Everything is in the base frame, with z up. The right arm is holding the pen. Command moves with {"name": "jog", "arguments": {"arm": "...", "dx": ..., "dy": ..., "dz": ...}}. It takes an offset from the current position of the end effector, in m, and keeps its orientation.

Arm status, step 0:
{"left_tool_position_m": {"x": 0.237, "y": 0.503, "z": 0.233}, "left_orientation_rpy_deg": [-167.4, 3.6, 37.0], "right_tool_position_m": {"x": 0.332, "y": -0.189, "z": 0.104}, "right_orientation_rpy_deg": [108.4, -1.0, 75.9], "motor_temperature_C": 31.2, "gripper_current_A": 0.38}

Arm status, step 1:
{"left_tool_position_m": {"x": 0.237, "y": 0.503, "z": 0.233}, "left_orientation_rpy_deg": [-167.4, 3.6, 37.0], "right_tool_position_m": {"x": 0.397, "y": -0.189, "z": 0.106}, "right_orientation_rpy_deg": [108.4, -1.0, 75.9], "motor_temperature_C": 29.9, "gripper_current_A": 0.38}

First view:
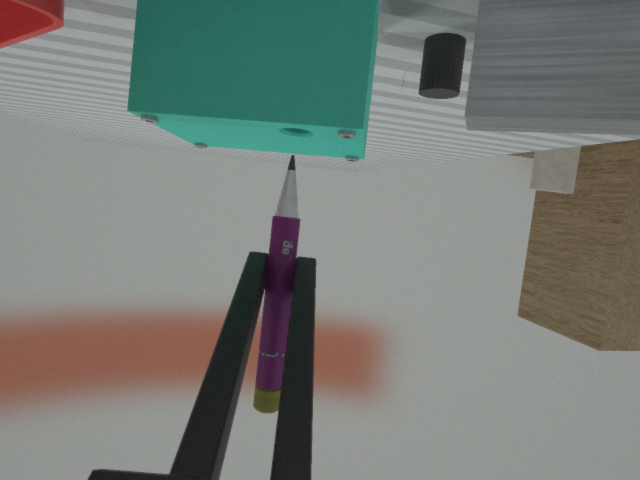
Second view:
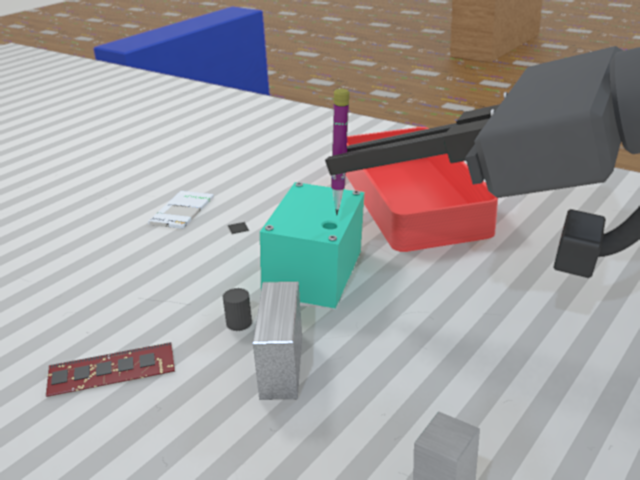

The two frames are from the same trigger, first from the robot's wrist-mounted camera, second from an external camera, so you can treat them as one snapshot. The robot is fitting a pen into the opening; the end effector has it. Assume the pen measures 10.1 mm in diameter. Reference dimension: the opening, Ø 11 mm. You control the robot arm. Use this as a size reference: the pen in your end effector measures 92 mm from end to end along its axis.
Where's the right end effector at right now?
{"x": 0.397, "y": -0.189, "z": 0.106}

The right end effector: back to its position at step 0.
{"name": "jog", "arguments": {"arm": "right", "dx": -0.065, "dy": 0.000, "dz": -0.002}}

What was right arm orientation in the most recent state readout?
[108.4, -1.0, 75.9]

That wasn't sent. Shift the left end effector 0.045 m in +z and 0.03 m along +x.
{"name": "jog", "arguments": {"arm": "left", "dx": 0.030, "dy": 0.000, "dz": 0.045}}
